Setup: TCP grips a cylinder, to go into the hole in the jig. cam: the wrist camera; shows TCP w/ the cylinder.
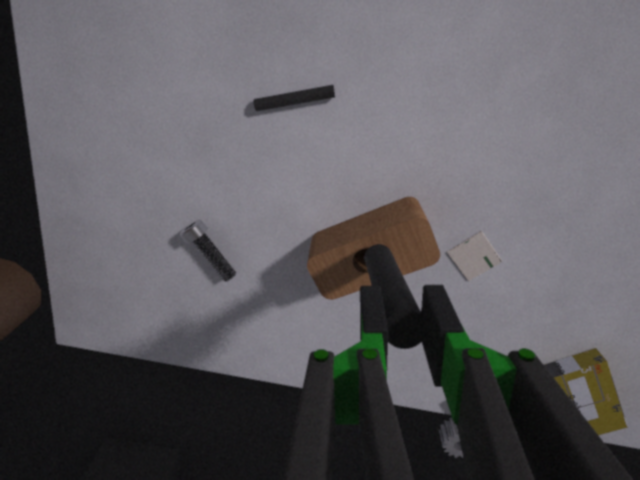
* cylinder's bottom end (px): [378, 257]
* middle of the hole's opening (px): [366, 261]
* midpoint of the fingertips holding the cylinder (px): [400, 311]
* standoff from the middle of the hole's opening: 8 mm
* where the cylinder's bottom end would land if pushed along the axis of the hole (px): [377, 251]
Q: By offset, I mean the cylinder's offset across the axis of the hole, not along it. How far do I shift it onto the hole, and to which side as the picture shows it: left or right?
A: 8 mm to the left
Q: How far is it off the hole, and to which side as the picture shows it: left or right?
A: 8 mm to the right
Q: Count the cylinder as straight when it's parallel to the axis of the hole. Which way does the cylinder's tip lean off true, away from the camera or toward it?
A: Away
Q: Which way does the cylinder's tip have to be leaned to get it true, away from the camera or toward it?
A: Toward
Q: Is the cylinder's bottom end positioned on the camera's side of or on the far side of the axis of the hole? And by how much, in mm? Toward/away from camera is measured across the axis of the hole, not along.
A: camera's side, 6 mm
